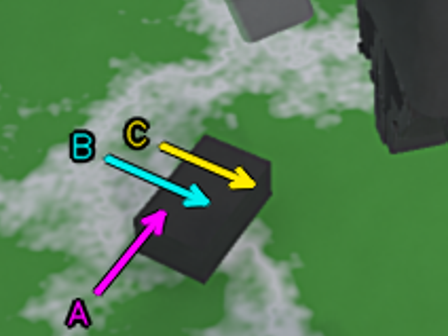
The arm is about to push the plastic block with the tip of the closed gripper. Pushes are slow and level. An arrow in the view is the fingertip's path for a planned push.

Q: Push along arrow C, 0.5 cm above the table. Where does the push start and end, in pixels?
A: From (162, 146) to (251, 184)

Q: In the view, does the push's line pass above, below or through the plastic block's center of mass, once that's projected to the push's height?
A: Above it

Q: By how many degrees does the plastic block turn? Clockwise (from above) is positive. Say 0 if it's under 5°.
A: 57
